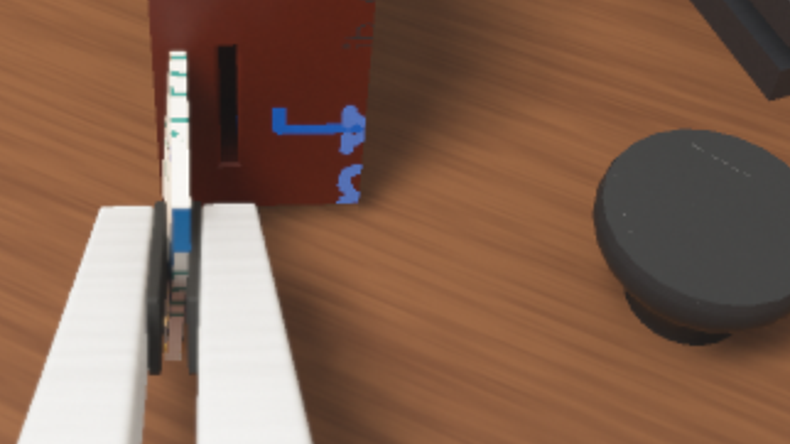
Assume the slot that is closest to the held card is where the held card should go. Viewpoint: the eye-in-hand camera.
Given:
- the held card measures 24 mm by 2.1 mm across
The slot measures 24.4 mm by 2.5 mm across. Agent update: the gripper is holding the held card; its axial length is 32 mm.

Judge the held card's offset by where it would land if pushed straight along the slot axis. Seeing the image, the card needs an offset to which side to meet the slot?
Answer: The right
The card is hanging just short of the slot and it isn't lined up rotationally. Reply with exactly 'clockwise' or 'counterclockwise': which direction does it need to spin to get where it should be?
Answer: counterclockwise
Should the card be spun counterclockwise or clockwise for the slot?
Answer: Counterclockwise
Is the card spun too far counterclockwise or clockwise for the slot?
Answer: Clockwise
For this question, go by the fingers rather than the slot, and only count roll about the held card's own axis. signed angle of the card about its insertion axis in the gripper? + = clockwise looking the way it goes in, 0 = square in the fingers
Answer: +4°
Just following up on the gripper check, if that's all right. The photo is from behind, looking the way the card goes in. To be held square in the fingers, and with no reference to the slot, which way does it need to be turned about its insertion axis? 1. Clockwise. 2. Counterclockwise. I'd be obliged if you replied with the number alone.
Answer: 2
